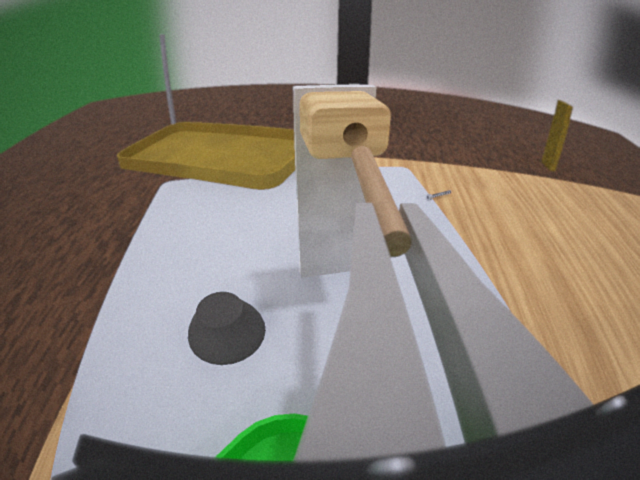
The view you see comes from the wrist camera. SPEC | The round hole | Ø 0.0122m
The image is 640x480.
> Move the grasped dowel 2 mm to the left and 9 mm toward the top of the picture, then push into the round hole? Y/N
No. Tilt the grasped dowel's tail end 9 degrees to the right, pivoting on its tip. Then make that move, and guide it straight in.

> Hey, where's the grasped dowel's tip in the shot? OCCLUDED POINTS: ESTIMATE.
[361, 155]

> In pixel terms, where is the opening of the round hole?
[355, 134]

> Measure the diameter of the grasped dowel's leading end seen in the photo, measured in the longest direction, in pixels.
21

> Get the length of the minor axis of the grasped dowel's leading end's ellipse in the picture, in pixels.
19

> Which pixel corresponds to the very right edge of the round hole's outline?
[367, 134]

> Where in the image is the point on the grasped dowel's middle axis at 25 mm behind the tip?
[370, 178]

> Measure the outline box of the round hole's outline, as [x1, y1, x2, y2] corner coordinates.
[342, 122, 367, 146]

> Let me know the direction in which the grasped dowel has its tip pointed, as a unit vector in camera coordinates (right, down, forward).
[-0.05, -0.58, 0.81]

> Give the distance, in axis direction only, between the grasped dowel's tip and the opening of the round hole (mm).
4

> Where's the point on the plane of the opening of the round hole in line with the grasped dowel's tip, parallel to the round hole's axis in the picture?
[358, 152]
